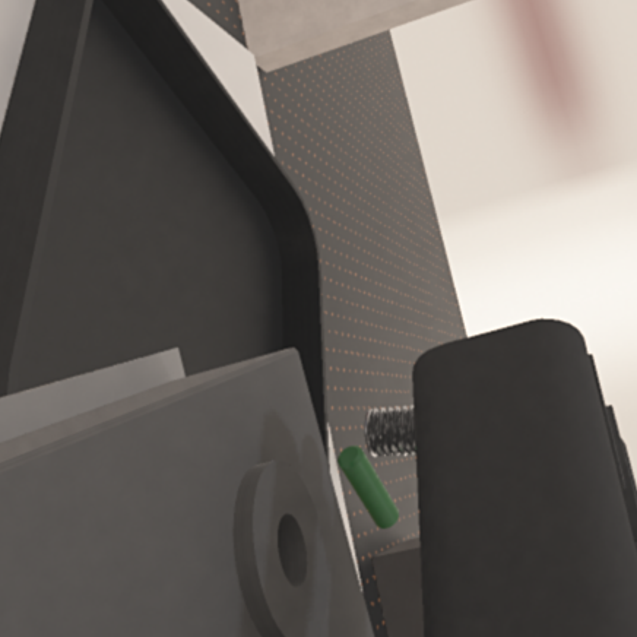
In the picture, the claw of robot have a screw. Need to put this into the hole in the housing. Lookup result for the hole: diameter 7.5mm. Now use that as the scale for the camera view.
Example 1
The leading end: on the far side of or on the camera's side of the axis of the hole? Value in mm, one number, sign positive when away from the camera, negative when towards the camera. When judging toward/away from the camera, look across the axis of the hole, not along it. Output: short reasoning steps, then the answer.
Leading end at (371, 432), hole at (292, 549)
Gap along the axis ≈ 6.0 mm
Pushed straight in, it lands at (327, 443)
Its miss has a component of 54.3 px away from the camera
Scale that way ≈ 3.17 px/mm
Offset = 54.3 / 3.17 = 17.1 mm
=> 17.1
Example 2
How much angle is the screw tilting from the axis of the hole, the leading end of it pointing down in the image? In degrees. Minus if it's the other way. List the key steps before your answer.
Leading end at (371, 432)
10 mm back along its center line: (449, 427)
If it were straight, that would be at (447, 414)
The difference has a component of 13.8 px down in the image
At about 8.48 px/mm, that's 13.8 / 8.48 = 1.6 mm
Its rear end leans asin(1.6 / 10) = 9° that way, so its leading end points up in the image
=> -9
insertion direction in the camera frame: [-0.93, 0.29, 0.23]
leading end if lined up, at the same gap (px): (344, 538)
